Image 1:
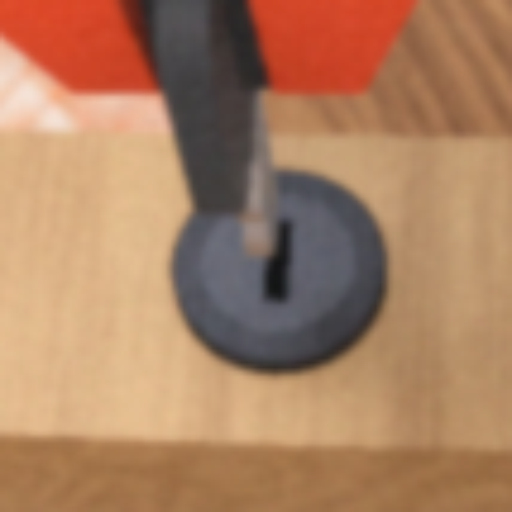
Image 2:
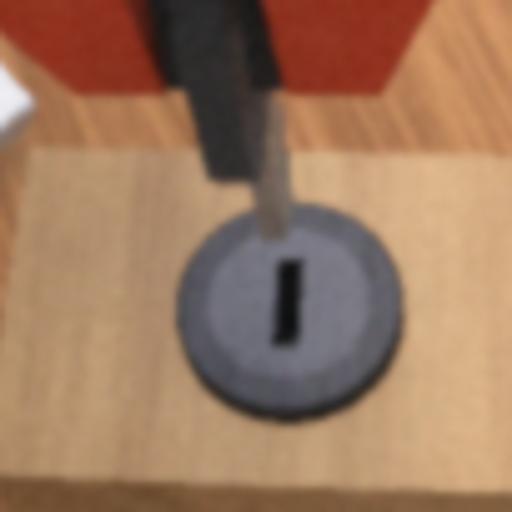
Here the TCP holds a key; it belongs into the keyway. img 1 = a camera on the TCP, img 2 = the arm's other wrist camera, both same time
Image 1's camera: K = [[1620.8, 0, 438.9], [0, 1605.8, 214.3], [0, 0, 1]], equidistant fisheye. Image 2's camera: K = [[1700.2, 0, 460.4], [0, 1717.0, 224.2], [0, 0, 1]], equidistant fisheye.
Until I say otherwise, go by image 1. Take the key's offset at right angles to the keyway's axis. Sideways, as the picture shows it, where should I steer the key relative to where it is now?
Further right

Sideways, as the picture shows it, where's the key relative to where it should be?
Too far left

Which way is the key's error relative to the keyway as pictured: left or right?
Left

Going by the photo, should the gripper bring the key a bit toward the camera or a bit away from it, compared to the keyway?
A bit away from the camera, 2.7 mm.

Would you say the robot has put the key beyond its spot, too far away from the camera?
No
